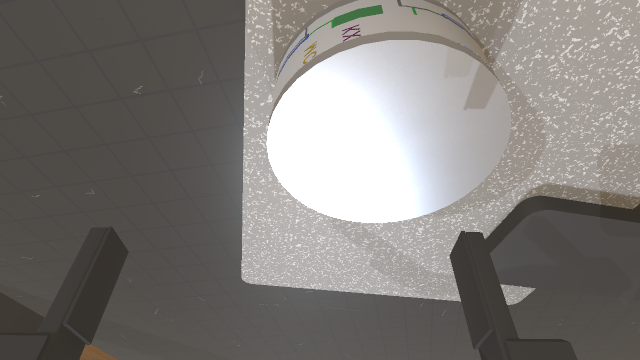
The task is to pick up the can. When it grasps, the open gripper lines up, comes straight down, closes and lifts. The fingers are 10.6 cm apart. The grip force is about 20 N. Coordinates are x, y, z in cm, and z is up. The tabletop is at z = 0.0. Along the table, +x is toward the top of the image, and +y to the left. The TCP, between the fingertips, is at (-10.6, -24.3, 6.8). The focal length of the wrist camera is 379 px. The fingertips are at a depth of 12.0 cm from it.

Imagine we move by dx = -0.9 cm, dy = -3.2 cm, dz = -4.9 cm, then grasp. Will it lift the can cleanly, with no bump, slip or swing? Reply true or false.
true
